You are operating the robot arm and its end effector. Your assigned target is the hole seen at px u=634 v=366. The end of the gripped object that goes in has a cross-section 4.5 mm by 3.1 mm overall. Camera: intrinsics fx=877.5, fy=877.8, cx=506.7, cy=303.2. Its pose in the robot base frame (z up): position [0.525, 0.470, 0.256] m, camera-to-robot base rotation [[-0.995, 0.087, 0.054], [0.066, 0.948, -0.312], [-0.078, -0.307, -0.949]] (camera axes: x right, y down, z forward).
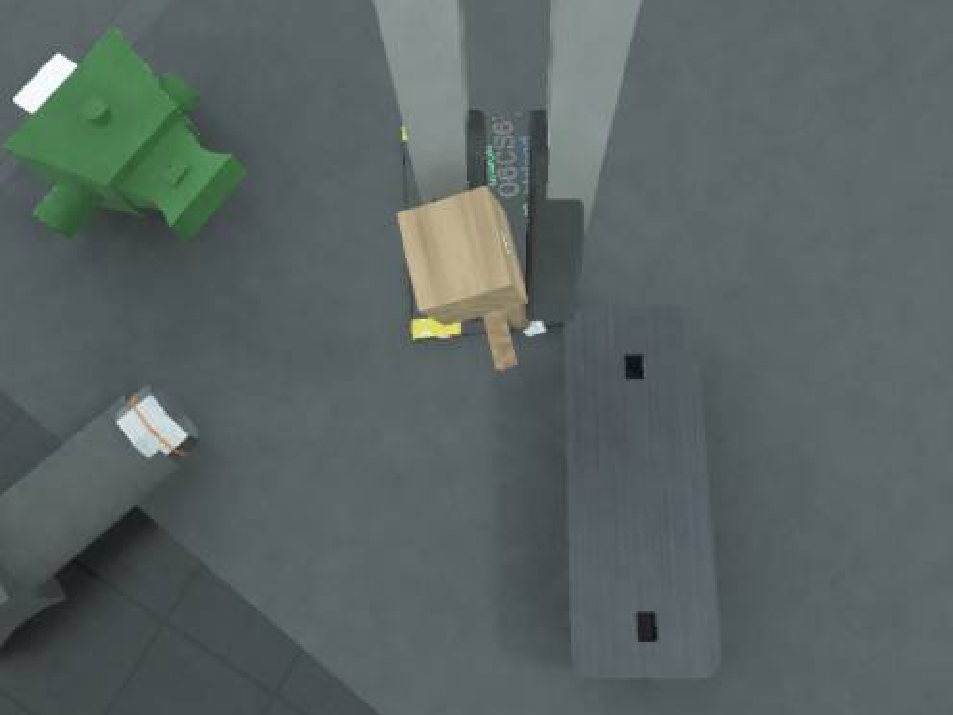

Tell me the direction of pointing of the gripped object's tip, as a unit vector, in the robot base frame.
[-0.13, -0.12, -0.98]
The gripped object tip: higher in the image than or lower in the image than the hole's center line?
higher
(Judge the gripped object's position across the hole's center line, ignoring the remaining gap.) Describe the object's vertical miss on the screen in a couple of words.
Too far up
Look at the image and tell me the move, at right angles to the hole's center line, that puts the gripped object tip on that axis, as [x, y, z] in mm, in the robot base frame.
[-19.3, 3.2, 0.0]
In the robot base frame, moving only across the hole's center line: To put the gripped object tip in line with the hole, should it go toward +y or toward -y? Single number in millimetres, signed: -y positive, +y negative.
-3.2
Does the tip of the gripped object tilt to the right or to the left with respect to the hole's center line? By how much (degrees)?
7.3° right
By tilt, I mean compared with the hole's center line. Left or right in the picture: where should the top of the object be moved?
Right
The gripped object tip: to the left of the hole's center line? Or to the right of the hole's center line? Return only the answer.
left
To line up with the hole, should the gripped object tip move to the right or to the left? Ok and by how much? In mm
19.5 mm right
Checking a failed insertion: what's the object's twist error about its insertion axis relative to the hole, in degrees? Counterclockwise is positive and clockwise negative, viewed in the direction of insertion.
12.6°
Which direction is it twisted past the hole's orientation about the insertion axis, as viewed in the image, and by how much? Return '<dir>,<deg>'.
counterclockwise,12.6
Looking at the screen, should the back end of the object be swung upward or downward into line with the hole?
upward
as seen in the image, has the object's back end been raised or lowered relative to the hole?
it's been lowered.
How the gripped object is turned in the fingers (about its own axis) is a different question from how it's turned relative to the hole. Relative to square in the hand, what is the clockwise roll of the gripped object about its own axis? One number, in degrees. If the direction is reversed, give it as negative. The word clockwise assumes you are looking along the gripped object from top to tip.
-13.9
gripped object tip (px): x=534, y=322
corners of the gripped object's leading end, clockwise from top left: x=522, y=312, x=539, y=308, x=545, y=331, x=528, y=336
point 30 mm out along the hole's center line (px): x=644, y=325
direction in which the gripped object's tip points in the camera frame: [0.20, 0.18, 0.96]
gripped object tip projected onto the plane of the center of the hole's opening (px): x=540, y=358
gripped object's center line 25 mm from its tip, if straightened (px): x=526, y=275
